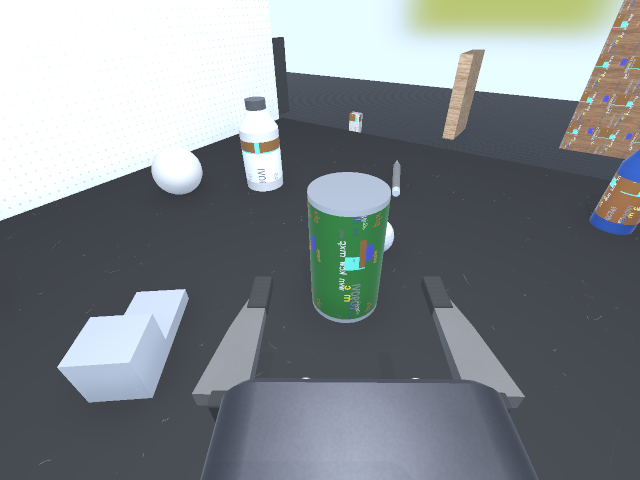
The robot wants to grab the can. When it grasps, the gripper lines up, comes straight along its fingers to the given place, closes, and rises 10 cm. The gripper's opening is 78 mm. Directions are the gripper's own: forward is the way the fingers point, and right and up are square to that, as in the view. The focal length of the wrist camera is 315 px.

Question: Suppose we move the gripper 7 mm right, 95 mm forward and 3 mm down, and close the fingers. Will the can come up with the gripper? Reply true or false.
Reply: true

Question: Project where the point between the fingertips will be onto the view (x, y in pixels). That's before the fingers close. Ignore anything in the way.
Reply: (349, 197)

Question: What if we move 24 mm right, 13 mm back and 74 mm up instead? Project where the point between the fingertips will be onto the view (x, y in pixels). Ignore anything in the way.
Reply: (423, 154)

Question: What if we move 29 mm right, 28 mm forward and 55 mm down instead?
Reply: (384, 310)
